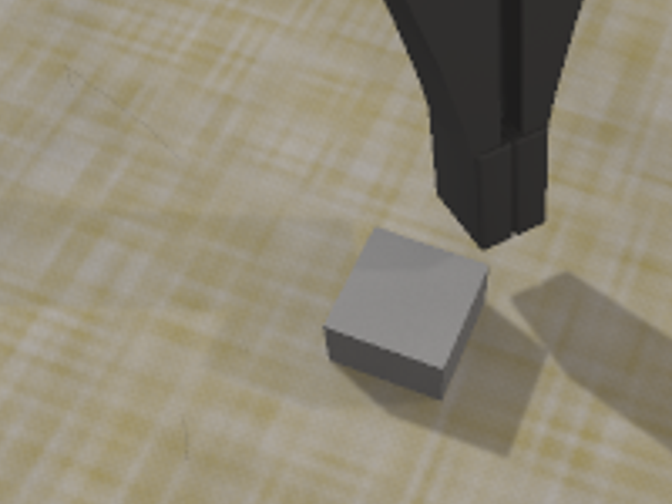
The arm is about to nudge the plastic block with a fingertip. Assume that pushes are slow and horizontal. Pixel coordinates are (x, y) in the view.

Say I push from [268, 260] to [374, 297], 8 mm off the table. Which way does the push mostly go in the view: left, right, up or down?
right

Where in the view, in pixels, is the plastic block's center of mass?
[408, 313]

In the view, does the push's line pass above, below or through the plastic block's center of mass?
Through it

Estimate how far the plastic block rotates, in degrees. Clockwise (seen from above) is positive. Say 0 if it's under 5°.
0
